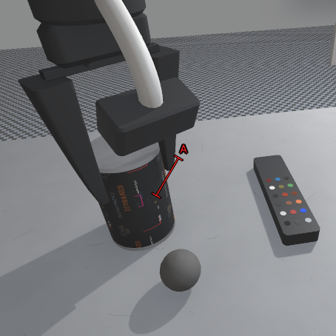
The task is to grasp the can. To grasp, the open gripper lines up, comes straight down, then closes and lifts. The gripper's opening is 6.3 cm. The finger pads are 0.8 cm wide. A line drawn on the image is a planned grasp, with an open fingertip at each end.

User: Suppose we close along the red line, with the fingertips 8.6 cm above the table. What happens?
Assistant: The fingers miss it, and close on air.
